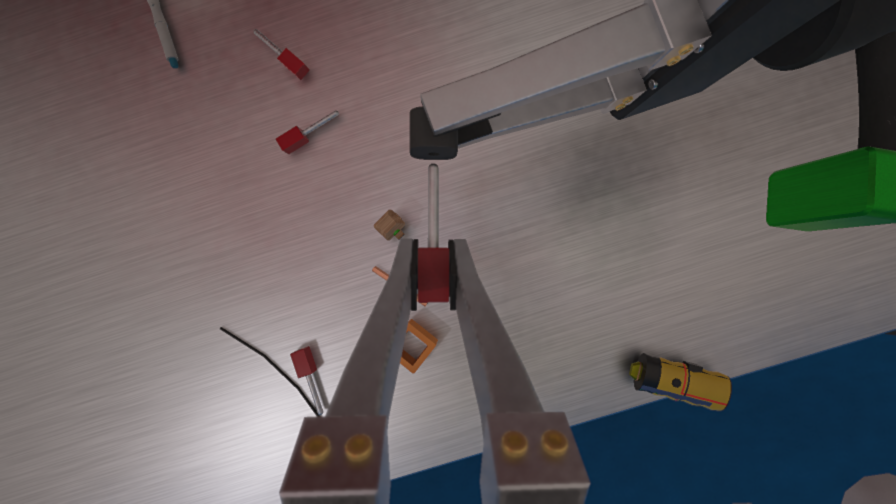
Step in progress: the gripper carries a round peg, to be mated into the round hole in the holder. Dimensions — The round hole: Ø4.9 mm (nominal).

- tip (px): (433,163)
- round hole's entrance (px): (433,154)
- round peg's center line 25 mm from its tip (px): (433,221)
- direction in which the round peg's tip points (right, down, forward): [0.00, -1.00, 0.06]
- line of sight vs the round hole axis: 74°
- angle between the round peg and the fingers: 60°
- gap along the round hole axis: 4.7 mm
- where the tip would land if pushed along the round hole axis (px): (433,152)
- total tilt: 0°
